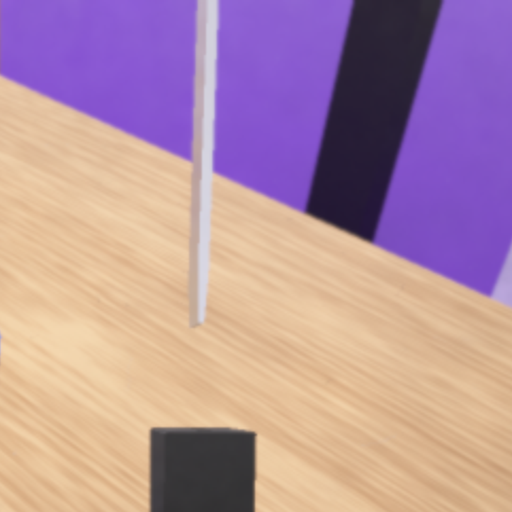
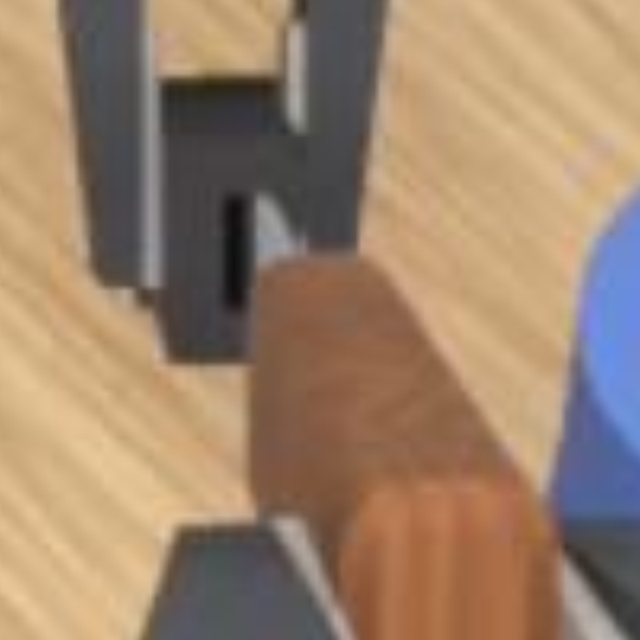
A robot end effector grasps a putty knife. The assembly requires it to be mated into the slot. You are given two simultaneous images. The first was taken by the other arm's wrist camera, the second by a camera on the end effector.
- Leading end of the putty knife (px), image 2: [260, 251]
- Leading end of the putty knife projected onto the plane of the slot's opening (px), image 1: [194, 429]
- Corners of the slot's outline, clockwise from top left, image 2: [224, 193], [247, 193], [246, 309], [223, 310]
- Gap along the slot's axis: 17.4 mm
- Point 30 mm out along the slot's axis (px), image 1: [202, 251]
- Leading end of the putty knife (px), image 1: [196, 325]
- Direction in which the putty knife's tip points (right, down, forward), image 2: [0.04, -0.26, 0.96]
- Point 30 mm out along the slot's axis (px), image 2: [259, 301]

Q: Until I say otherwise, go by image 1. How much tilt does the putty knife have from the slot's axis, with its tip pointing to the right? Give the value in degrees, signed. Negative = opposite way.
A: -1
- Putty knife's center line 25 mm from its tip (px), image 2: [279, 295]
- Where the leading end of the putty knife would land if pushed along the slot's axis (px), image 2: [246, 226]
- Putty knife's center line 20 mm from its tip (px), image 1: [200, 202]
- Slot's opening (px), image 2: [235, 252]
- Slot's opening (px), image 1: [199, 429]

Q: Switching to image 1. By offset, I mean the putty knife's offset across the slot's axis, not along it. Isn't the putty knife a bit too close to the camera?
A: Yes

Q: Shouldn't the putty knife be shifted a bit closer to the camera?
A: No

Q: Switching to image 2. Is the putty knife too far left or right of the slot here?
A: right

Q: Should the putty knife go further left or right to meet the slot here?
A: left
